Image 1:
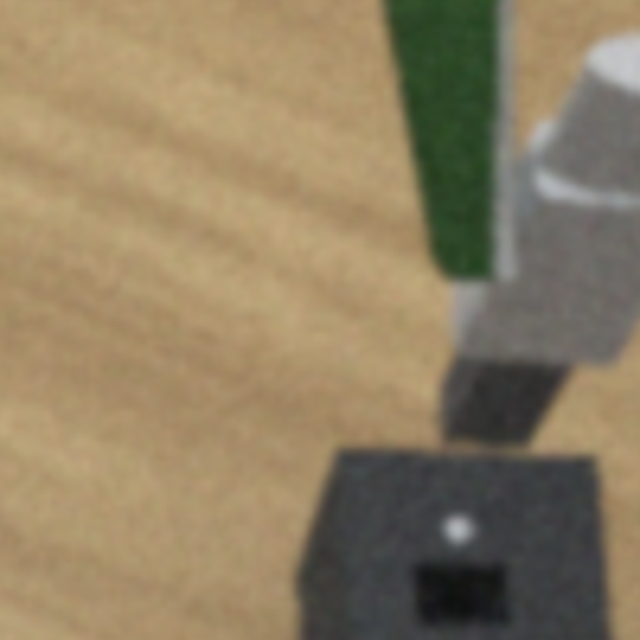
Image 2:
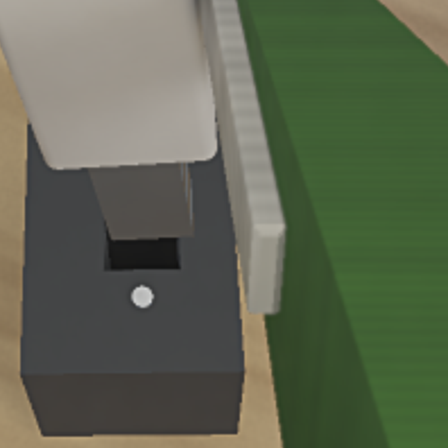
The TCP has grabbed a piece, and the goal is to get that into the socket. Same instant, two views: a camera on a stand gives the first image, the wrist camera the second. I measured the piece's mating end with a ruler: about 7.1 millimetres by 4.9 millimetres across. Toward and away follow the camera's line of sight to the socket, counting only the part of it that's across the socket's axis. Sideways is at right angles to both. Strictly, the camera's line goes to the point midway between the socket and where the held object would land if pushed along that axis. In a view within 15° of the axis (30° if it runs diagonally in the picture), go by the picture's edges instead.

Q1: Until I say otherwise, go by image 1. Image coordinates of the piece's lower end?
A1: [481, 420]

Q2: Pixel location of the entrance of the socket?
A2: [462, 593]

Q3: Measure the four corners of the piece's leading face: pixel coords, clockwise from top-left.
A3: [436, 389], [523, 396], [527, 451], [439, 444]

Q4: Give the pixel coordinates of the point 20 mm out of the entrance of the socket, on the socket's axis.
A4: [503, 481]

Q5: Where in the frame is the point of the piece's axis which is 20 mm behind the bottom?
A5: [545, 304]

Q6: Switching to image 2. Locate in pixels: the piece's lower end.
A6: [152, 213]

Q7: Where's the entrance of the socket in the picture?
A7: [141, 243]

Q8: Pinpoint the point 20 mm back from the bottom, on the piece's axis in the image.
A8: [124, 104]

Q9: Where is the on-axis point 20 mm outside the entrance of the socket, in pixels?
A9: [134, 159]

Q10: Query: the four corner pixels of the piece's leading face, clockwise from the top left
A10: [111, 189], [191, 184], [194, 237], [112, 241]

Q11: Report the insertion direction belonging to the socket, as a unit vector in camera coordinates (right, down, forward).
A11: [0.08, 0.59, 0.81]

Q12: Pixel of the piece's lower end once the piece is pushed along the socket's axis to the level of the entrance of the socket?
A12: [157, 293]

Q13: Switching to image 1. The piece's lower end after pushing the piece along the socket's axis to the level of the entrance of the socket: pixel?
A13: [440, 534]

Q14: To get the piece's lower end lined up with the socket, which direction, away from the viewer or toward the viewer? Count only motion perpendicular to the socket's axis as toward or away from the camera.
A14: toward

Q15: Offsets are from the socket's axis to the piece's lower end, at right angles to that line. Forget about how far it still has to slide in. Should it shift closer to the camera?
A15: Yes

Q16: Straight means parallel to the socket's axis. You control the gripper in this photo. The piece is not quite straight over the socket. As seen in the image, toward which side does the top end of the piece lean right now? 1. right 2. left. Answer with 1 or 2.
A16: 1

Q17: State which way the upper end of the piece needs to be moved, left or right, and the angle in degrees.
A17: Left, 5 degrees

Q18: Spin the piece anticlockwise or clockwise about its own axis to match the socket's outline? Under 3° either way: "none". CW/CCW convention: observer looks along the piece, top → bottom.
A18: none
